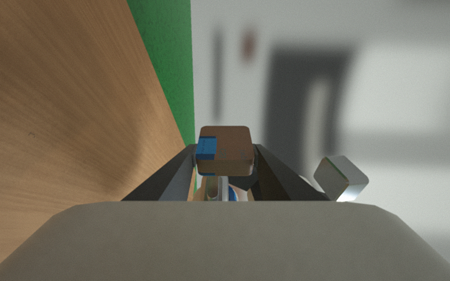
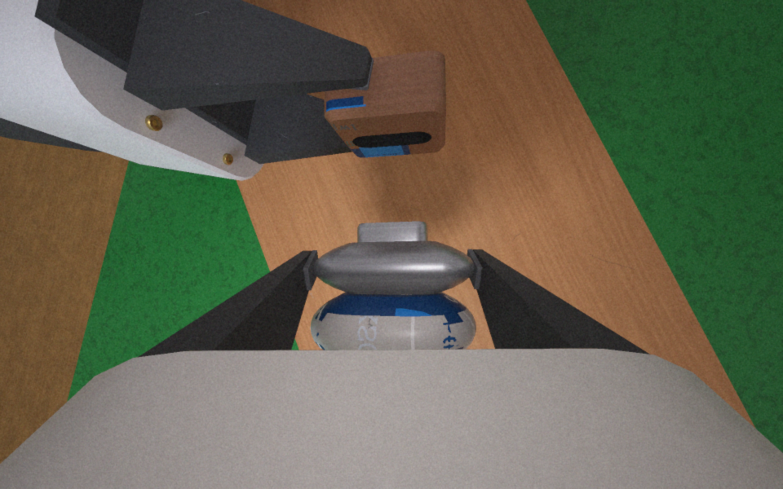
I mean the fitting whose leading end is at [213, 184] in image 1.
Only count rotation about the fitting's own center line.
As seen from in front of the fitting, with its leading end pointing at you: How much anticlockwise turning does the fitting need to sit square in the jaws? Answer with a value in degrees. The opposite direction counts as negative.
+9.5

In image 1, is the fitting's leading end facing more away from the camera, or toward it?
toward
